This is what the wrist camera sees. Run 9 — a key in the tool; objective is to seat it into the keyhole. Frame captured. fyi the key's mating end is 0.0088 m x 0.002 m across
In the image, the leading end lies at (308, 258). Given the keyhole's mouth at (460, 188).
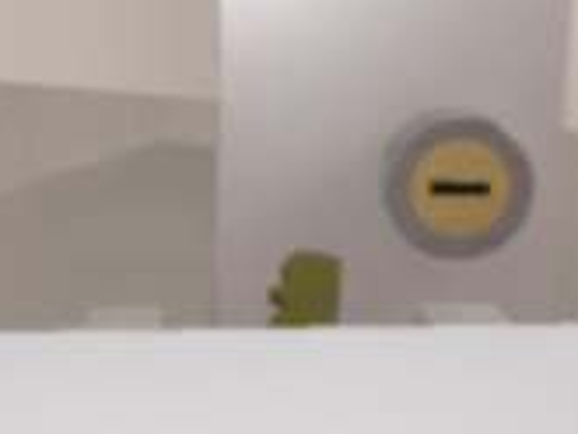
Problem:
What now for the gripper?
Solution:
Swing the key's back end 5° right and 3° toward the top of the picture, pivoting on its leading end. Shift the key 25 mm right and 3 mm toward the top of the picture. Then slide it straight in.
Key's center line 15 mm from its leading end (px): (302, 295)
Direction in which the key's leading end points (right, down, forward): [0.14, -0.26, 0.96]
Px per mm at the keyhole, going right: 6.7
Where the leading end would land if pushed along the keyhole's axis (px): (296, 203)
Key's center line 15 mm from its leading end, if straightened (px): (314, 289)
